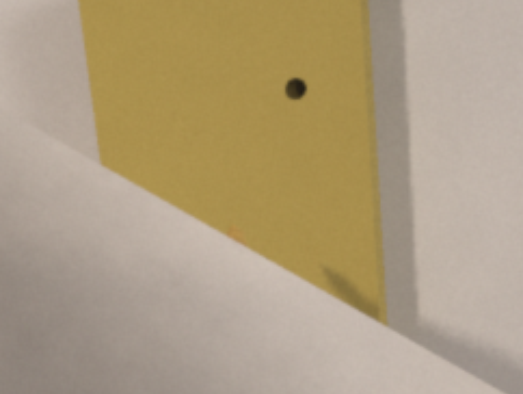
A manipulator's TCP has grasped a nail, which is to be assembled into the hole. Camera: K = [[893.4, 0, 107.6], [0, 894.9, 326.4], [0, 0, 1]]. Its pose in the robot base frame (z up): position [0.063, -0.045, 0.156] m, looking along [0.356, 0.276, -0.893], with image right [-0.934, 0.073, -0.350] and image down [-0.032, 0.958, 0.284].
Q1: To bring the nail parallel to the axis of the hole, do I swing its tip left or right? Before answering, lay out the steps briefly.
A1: Tip at (232, 225)
10 mm back along its center line: (239, 257)
If it were straight, that would be at (214, 240)
The difference has a component of 24.8 px right
At about 7.78 px/mm, that's 24.8 / 7.78 = 3.2 mm
Its rear end leans asin(3.2 / 10) = 19° that way, so its tip points left
Answer: Right
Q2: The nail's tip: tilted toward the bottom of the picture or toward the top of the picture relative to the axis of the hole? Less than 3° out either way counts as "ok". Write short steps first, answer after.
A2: Tip at (232, 225)
10 mm back along its center line: (239, 257)
If it were straight, that would be at (214, 240)
The difference has a component of 16.4 px toward the bottom of the picture
At about 7.76 px/mm, that's 16.4 / 7.76 = 2.1 mm
Its rear end leans asin(2.1 / 10) = 12° that way, so its tip points toward the top of the picture
Answer: Up
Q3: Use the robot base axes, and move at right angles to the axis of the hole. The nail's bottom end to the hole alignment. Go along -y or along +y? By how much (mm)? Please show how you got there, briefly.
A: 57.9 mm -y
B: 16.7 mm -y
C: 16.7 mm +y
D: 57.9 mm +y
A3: Move right ≈ 3.8 mm, along [-1.00, 0.08, 0.00]
Move toward the bottom of the picture ≈ -17.0 mm, along [0.08, 1.00, 0.00]
y: 3.8 × 0.08 + -17.0 × 1.0 = -16.7 mm
Answer: B
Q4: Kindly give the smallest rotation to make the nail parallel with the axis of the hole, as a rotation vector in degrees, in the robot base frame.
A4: [14, 18, 0]
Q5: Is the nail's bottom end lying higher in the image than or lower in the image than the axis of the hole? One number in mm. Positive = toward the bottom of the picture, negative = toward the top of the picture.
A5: +17.0
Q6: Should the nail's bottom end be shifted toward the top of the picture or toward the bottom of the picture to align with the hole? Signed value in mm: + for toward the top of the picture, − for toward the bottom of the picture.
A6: +17.0
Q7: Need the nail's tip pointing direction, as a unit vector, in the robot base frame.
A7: [0.30, -0.24, -0.92]
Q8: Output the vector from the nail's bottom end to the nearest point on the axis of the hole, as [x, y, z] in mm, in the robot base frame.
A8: [-5.1, -16.7, 0.0]
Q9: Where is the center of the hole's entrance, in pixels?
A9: (295, 89)
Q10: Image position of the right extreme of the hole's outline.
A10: (306, 89)
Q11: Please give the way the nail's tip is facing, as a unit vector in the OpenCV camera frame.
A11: [0.02, -0.50, 0.87]
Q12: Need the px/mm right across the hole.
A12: 6.6
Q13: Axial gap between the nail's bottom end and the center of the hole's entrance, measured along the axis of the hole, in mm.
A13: Hard to tell when looking along the axis: about 20 to 35 mm. A look from the side would help.
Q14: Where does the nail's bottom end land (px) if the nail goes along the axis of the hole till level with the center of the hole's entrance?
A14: (264, 199)
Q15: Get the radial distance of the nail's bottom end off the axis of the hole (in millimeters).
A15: 17.4 mm
